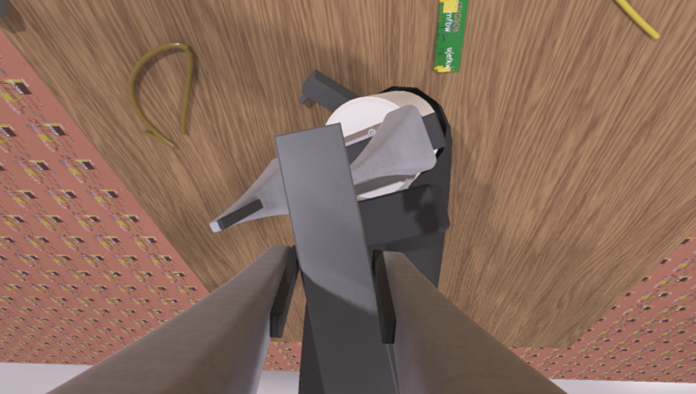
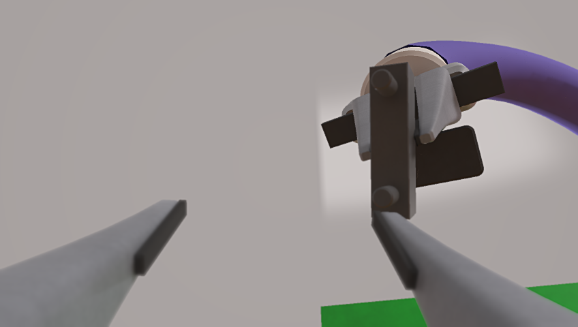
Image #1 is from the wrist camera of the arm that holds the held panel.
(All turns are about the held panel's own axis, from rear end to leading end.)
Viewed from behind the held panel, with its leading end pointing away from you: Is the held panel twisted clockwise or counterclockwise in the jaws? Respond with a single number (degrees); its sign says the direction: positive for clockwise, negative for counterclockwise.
-15
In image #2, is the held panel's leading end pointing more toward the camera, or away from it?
Toward
